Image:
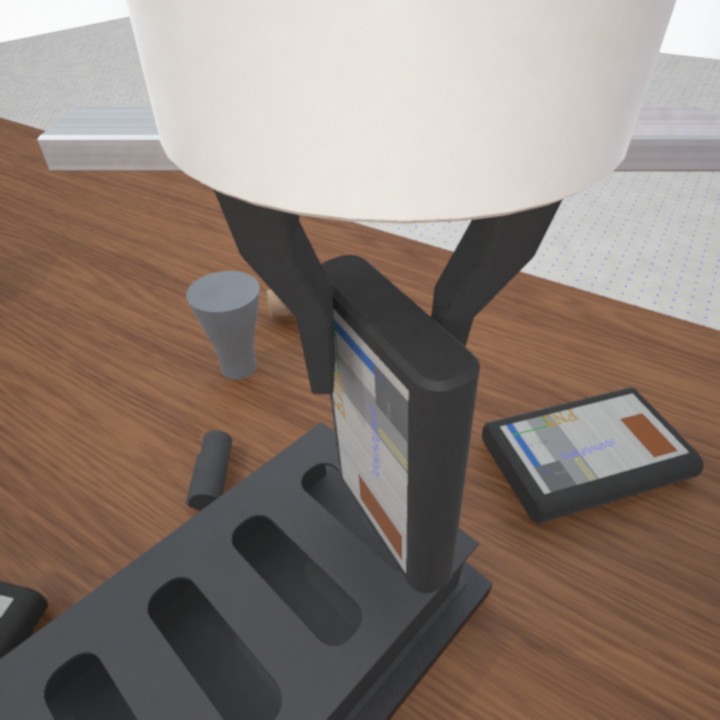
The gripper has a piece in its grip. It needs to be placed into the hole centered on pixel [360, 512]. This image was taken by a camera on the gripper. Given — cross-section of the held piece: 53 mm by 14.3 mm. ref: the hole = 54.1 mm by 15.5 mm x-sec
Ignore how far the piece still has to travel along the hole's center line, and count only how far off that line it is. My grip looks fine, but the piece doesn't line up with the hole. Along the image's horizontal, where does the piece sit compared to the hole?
To the right of it.

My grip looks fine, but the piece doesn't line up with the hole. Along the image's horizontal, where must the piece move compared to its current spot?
To the left of it.

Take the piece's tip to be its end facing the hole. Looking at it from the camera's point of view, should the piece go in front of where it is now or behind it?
behind

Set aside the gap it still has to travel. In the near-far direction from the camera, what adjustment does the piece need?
Move it farther from the camera.

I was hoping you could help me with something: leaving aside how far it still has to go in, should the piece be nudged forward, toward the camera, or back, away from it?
back

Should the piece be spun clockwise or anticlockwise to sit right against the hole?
anticlockwise

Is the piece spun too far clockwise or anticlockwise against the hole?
clockwise

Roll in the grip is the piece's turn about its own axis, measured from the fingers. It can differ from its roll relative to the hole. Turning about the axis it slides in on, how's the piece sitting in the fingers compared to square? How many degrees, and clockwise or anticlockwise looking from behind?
29 degrees anticlockwise

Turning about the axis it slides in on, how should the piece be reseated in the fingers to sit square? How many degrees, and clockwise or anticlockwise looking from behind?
29 degrees clockwise

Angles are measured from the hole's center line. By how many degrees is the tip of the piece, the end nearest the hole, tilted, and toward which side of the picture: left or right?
3° to the right
